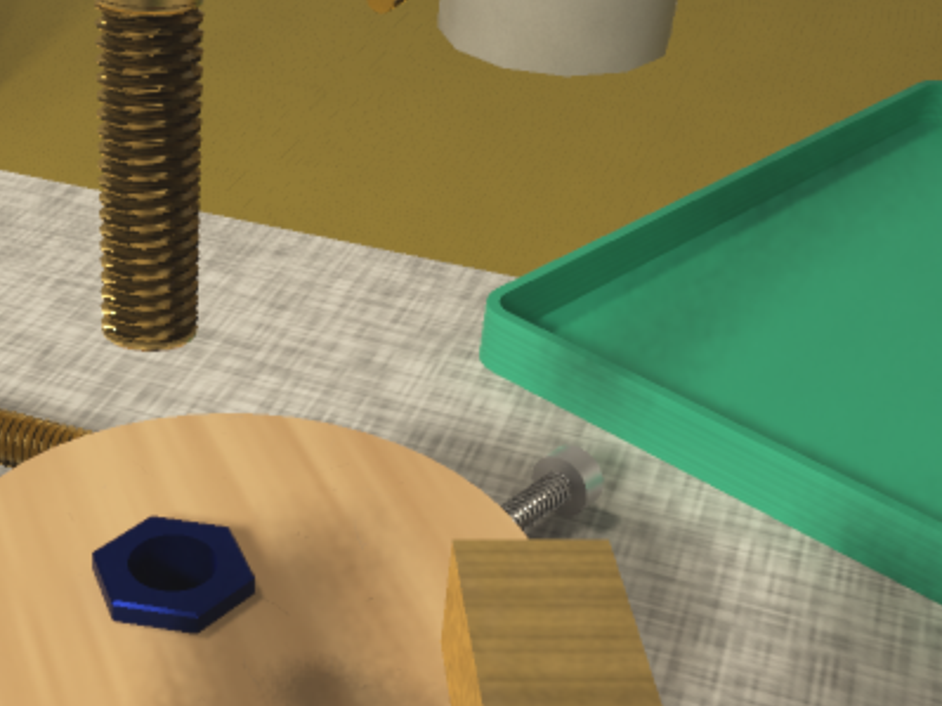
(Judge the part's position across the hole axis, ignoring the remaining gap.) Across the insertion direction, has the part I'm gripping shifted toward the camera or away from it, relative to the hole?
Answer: It has shifted toward the camera.

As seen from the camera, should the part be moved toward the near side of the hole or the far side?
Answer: far

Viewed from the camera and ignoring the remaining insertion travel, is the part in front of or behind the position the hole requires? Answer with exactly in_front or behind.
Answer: in_front

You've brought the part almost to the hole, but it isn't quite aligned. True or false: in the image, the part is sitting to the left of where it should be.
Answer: True

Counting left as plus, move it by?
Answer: -2.1 mm

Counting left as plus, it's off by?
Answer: 2.1 mm

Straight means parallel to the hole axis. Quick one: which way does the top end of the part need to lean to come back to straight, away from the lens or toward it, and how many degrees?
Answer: Toward the lens, 6°

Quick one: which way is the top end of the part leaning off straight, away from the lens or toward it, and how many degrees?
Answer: Away from the lens, 6°

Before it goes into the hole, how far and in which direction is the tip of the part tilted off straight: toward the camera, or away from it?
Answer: 6° toward the camera
